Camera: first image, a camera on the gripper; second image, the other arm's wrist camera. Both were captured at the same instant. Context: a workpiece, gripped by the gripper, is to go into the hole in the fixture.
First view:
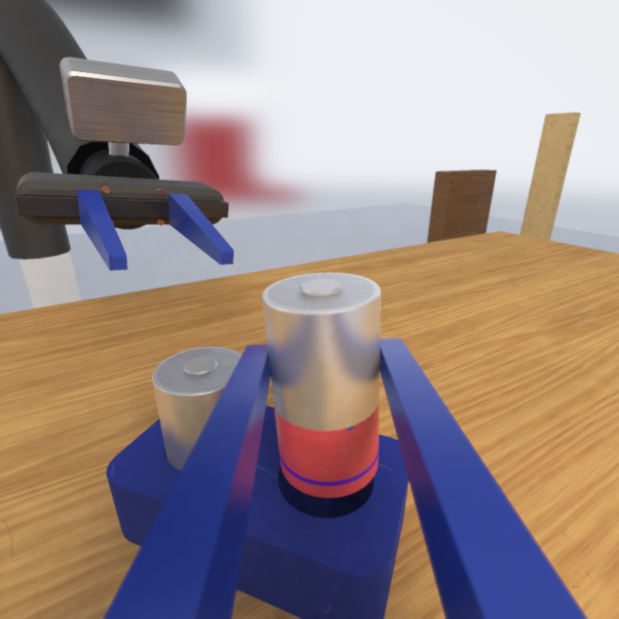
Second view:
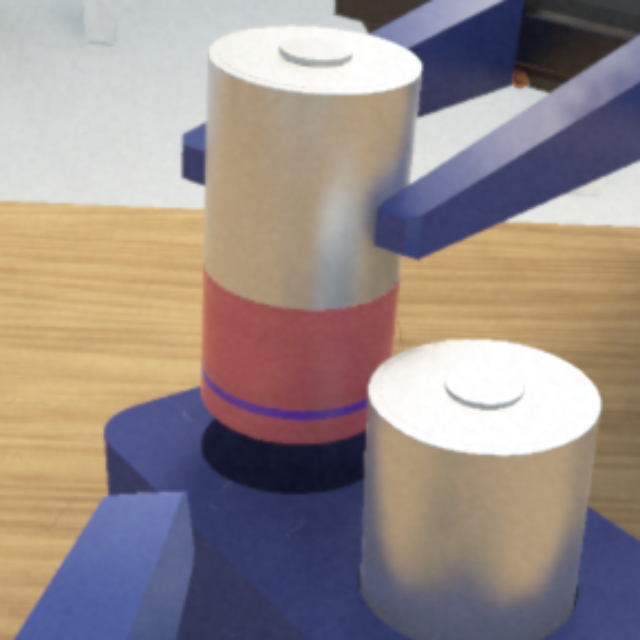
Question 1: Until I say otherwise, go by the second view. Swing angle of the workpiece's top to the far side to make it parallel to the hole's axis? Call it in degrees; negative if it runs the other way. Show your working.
Leading end at (294, 394)
50 mm back along its center line: (311, 124)
If it were straight, that would be at (297, 120)
The difference has a component of 3.5 px to the near side
At about 1.96 px/mm, that's 3.5 / 1.96 = 1.8 mm
Its top leans asin(1.8 / 50) = 2° that way, so its leading end points to the far side
Answer: 2

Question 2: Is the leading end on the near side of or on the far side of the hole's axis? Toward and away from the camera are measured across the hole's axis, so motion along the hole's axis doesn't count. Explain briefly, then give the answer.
The second view: leading end at (294, 394), hole at (295, 441)
The first view: leading end at (329, 458), hole at (325, 475)
Let g be the gap along the axis, d the offset away from the second view's camera, and s the offset to the right in the second view
s ≈ -0.2 mm
In the second view it looks 8.4 mm out along the axis: 0.85 g + 0.52 d = 8.4
In the first view it looks 5.5 mm out along the axis: 0.69 g - 0.57 d - 0.44 s = 5.5
Solving: g = 9.0 mm, d = 1.4 mm
Answer: Far side
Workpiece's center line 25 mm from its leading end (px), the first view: (326, 397)
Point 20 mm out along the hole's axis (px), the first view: (326, 430)
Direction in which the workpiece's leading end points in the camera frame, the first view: [0.06, 0.92, 0.39]
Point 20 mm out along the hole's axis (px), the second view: (296, 342)
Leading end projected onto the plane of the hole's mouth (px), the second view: (294, 437)
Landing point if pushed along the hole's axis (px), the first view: (328, 478)
